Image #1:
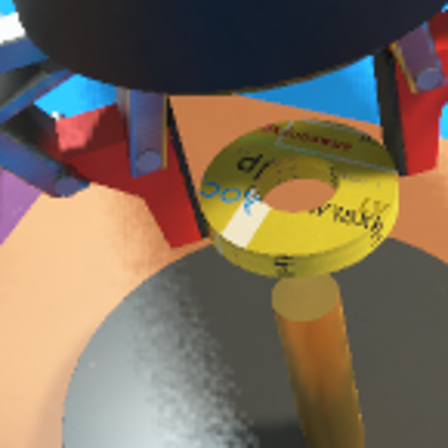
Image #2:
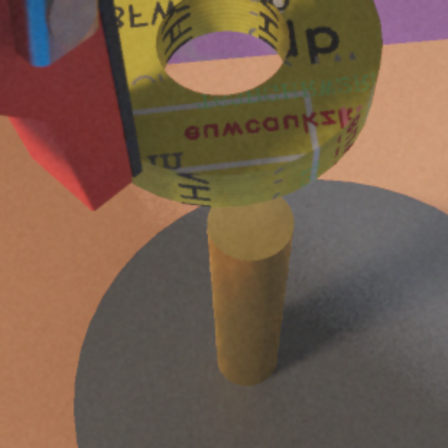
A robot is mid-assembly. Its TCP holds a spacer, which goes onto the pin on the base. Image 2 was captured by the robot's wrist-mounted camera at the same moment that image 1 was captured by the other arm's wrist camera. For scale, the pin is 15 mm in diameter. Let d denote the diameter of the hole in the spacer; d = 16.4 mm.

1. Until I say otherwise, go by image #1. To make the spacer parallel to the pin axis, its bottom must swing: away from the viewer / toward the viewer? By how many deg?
1° away
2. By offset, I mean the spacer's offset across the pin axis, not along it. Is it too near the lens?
Yes
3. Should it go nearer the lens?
No
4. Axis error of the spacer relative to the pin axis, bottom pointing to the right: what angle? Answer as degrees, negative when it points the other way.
-2
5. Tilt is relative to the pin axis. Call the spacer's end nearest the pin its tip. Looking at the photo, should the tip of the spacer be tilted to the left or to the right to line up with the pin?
To the right.
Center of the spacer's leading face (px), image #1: (300, 206)
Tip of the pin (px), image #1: (305, 294)
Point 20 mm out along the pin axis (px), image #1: (292, 229)
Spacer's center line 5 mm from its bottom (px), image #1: (298, 188)
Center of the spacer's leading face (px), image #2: (224, 80)
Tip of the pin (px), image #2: (250, 222)
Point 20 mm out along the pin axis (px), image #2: (252, 137)
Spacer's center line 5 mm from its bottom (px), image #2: (222, 48)
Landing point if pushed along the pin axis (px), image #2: (228, 217)
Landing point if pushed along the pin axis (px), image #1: (318, 303)
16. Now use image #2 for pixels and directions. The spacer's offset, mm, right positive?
-3.9 mm
